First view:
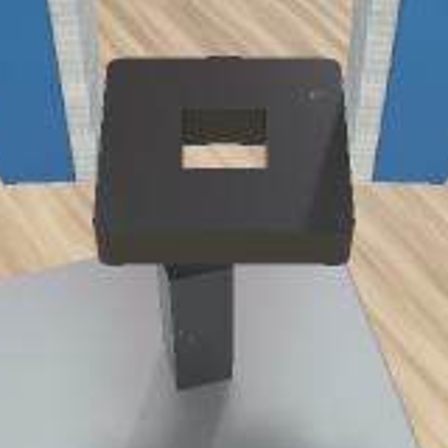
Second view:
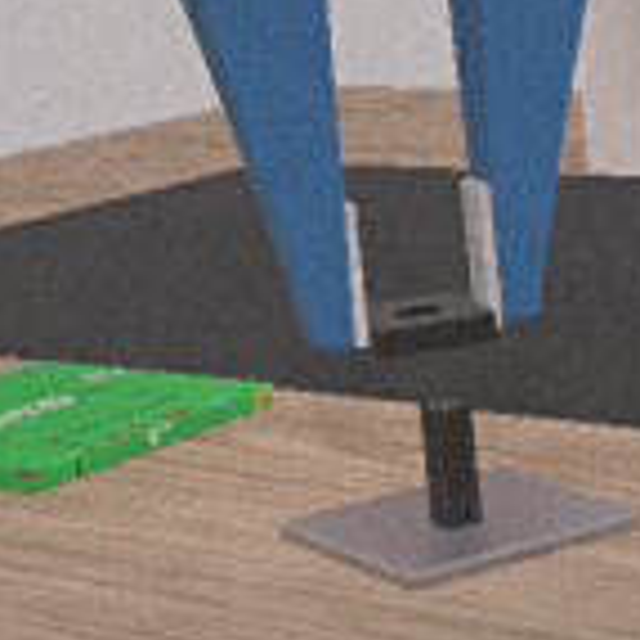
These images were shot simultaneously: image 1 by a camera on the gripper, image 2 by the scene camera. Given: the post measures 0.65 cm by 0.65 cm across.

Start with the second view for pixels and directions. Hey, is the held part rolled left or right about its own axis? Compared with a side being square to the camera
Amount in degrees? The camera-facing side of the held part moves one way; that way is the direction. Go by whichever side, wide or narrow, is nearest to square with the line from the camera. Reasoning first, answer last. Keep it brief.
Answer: Across its leading end, its midline runs from (360,348) to (480,329)
Square to the camera, that would run from (358,345) to (483,332)
So it's rolled about 15° right
=> 15° right
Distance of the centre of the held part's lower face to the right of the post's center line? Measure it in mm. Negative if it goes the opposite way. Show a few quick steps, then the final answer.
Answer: Leading end at (420,339), post at (445,404)
Gap along the axis ≈ 11.9 mm
Pushed straight on, it lands at (427,407)
Its miss has a component of 18.0 px left
Scale that way ≈ 5.8 px/mm
Offset = 18.0 / 5.8 = 3.1 mm
=> -3.1
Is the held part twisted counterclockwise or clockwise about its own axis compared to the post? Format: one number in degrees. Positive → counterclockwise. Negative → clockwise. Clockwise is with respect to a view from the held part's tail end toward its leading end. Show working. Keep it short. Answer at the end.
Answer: Across its leading end, its midline runs from (360,348) to (480,329)
Matched to the post, that would run from (366,351) to (473,326)
So it's rolled about 15° clockwise
=> -15
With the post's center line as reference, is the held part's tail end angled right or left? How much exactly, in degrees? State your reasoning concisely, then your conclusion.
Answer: Leading end at (420,339)
10 mm back along its center line: (414,281)
If it were straight, that would be at (415,281)
The difference has a component of 0.2 px left
At about 5.83 px/mm, that's 0.2 / 5.83 = 0.0 mm
Its tail end leans asin(0.0 / 10) = 0° that way
=> 0°
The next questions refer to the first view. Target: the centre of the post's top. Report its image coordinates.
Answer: (193,249)
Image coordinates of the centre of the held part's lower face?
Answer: (223,173)
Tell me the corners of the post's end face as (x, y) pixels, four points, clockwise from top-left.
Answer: (153,232), (216,219), (233,267), (169,281)
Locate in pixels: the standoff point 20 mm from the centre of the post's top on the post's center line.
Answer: (187,107)
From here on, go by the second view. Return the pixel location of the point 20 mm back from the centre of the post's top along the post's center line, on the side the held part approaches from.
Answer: (434,290)
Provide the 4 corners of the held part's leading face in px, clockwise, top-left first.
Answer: (344,337), (461,318), (500,340), (377,360)
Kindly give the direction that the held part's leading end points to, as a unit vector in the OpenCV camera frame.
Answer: [0.10, 0.99, 0.10]
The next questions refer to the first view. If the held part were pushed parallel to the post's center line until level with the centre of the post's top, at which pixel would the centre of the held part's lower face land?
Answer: (224,253)
